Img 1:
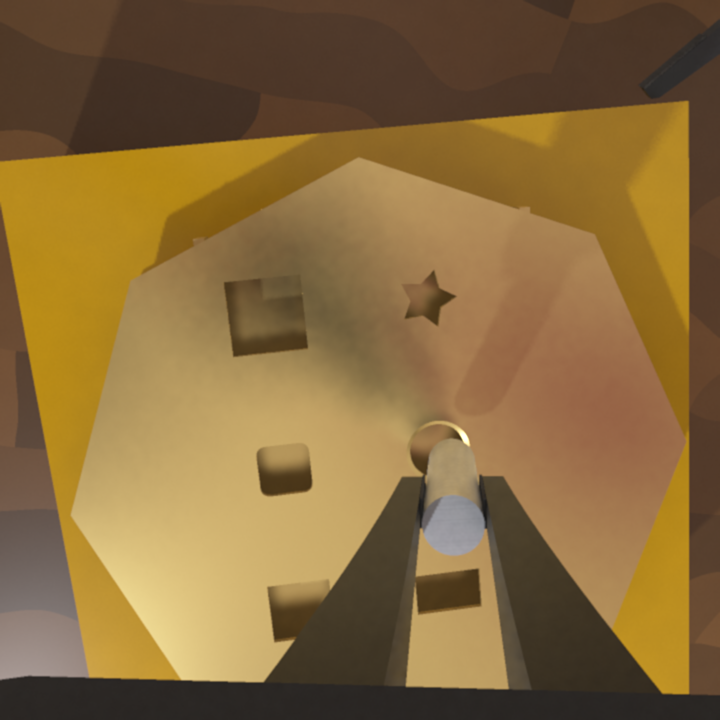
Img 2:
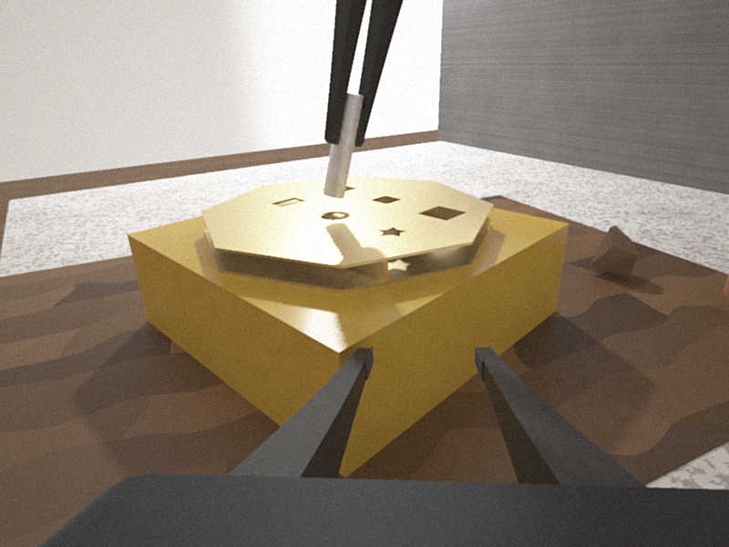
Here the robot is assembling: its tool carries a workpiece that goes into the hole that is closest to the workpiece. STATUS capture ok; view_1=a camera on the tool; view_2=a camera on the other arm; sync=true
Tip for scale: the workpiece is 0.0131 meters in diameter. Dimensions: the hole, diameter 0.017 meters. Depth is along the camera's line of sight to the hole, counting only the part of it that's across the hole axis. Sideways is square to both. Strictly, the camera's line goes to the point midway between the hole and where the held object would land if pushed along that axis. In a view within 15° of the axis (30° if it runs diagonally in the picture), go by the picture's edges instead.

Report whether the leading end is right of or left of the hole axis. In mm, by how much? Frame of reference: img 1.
Right, 2.0 mm

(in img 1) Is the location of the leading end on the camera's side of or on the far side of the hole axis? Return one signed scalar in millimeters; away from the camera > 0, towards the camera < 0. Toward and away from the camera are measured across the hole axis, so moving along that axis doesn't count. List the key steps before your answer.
Img 1: leading end at (451, 461), hole at (438, 451)
Img 2: leading end at (333, 195), hole at (334, 215)
Let g be the gap along the axis, d the offset away from img 1's camera, and s the offset to the right in img 1
s ≈ 2.0 mm
In img 1 it looks 4.2 mm out along the axis: 0.37 g + 0.93 d - 0.01 s = 4.2
In img 2 it looks 11.9 mm out along the axis: 0.96 g + 0.11 d - 0.27 s = 11.9
Solving: g = 13.0 mm, d = -0.6 mm
So: -0.6

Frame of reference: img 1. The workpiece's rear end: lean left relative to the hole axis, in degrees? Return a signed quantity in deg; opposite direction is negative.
7

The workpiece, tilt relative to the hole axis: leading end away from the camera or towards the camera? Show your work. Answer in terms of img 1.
Leading end at (451, 461)
50 mm back along its center line: (453, 513)
If it were straight, that would be at (498, 536)
The difference has a component of 40.0 px towards the camera
At about 4.15 px/mm, that's 40.0 / 4.15 = 9.6 mm
Its rear end leans asin(9.6 / 50) = 11° that way, so its leading end points away from the camera
So: Away

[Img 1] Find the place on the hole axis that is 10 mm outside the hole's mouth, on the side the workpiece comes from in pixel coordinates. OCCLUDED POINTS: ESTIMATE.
(444, 462)

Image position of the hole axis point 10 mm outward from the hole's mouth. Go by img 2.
(334, 199)

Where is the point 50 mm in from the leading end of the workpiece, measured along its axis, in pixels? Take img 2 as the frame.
(349, 108)

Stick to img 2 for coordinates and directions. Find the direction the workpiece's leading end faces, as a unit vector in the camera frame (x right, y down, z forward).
[-0.20, 0.91, 0.35]

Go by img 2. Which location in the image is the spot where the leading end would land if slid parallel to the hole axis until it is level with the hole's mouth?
(334, 216)

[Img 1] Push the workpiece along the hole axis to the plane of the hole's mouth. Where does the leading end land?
(442, 446)
